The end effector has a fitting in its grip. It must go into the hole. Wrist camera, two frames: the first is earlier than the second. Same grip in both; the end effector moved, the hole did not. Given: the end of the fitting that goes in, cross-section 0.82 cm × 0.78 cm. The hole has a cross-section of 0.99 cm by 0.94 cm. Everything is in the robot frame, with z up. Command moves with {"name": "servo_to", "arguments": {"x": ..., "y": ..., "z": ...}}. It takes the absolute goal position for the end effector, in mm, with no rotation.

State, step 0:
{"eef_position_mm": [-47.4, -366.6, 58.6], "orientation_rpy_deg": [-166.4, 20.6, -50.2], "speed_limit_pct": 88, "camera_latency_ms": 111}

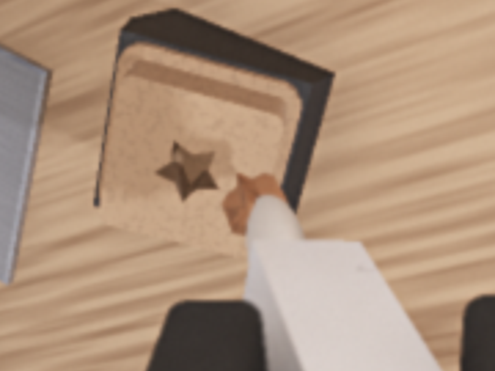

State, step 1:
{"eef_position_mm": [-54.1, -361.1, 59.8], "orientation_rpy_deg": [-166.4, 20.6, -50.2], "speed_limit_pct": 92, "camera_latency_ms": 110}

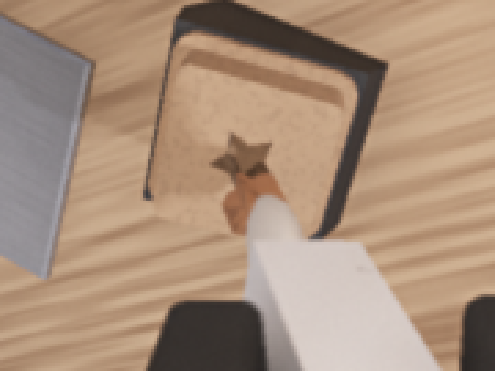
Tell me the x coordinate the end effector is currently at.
-54.1

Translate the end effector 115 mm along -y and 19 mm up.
{"name": "servo_to", "arguments": {"x": -54.1, "y": -476.1, "z": 78.8}}

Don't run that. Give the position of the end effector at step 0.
[-47.4, -366.6, 58.6]
